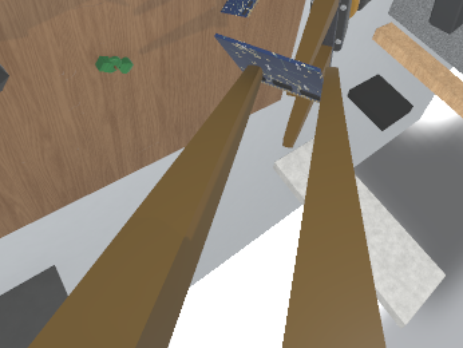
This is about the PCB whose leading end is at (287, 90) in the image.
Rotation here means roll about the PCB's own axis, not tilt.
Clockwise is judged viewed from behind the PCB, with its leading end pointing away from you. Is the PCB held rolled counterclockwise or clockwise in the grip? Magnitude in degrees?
Clockwise, 18°
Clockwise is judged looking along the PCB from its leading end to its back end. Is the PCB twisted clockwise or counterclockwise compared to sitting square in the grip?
Counterclockwise
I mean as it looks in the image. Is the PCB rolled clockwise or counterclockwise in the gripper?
Clockwise
